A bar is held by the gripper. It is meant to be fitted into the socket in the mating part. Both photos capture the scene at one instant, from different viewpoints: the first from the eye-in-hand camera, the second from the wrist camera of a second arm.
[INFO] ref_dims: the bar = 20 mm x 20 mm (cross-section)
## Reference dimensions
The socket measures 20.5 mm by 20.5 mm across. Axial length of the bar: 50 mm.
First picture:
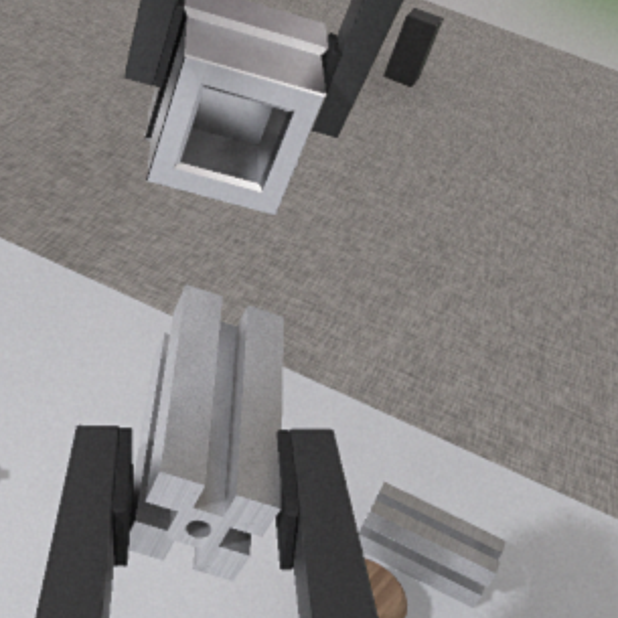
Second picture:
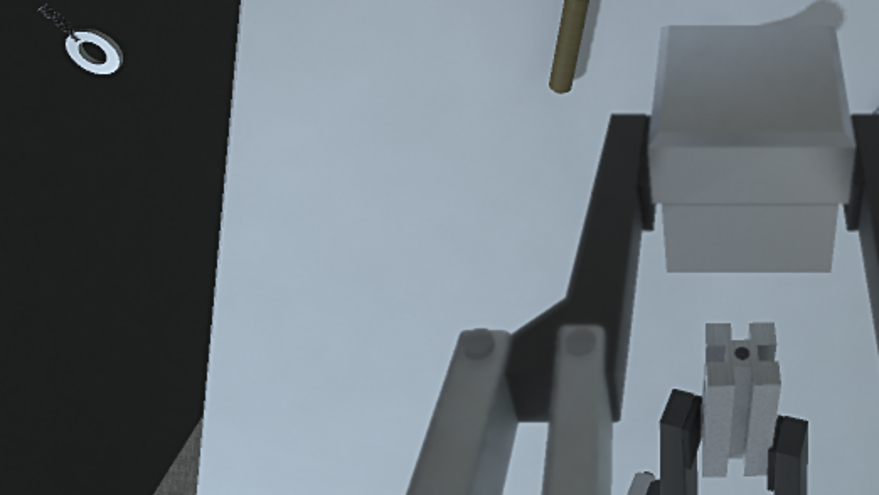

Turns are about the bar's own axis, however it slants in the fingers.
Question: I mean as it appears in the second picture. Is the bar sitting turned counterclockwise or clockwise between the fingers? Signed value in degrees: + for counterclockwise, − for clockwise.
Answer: 19

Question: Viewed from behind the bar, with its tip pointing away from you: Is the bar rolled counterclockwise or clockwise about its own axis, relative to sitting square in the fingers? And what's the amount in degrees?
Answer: 19° clockwise

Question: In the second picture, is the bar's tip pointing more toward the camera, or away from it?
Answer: toward
